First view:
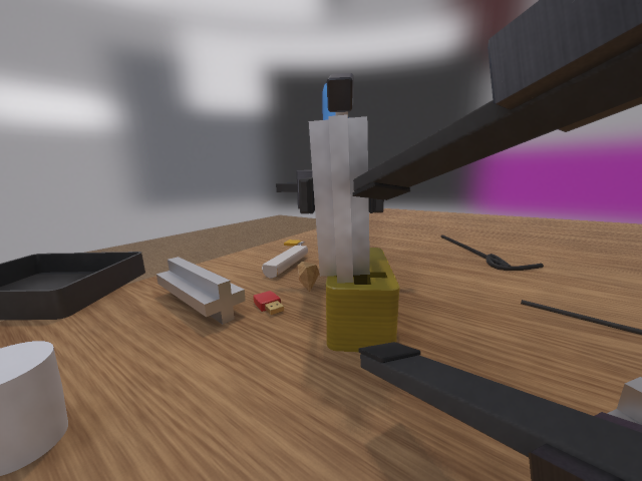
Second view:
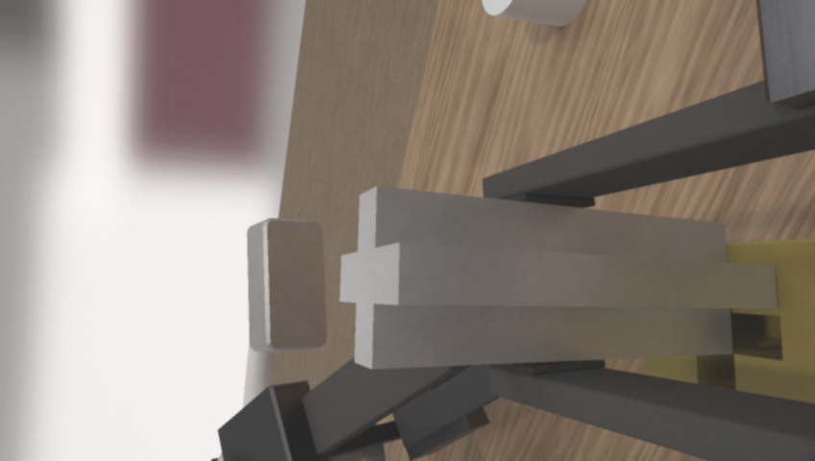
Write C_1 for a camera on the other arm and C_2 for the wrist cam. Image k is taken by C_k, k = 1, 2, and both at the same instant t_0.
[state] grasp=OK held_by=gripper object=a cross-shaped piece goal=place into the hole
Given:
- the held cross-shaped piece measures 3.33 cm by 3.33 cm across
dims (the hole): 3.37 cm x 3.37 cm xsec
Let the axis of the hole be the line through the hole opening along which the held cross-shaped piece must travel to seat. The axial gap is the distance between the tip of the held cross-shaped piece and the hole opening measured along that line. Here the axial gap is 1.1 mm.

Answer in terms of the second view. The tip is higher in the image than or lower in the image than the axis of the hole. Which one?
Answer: higher

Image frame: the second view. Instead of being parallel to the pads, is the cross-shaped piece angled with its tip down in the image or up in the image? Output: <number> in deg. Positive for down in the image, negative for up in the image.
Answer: +3

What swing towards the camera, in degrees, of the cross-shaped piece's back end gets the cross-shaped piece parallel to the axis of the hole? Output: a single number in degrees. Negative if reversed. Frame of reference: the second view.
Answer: +2

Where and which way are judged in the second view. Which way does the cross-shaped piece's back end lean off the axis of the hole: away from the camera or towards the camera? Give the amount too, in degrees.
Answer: away, 2°

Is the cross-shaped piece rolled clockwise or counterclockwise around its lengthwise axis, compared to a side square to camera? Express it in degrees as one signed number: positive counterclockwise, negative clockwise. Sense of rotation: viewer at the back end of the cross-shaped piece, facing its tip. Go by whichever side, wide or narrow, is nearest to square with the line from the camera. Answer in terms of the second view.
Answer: +2

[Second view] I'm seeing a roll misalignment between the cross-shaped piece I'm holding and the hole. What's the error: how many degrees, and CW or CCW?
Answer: 2° CCW

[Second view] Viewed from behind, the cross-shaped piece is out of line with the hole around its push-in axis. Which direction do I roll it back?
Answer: Clockwise

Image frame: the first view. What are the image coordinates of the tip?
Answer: (344, 272)

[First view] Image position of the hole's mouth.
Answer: (361, 274)

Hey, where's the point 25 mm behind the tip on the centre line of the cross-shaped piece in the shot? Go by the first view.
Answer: (342, 237)

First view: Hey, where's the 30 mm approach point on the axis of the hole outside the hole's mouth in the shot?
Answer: (362, 231)

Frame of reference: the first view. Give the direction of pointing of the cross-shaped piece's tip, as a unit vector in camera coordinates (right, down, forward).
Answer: [0.07, 0.96, 0.28]

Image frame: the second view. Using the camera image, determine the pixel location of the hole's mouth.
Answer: (713, 331)

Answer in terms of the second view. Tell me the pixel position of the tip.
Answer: (710, 287)

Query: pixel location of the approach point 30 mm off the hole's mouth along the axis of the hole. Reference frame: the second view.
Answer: (632, 338)

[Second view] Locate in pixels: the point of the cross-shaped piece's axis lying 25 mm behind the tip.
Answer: (641, 285)

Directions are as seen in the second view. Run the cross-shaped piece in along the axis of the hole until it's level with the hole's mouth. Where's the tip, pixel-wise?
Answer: (713, 287)

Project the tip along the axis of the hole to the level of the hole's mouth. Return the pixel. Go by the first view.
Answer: (344, 273)
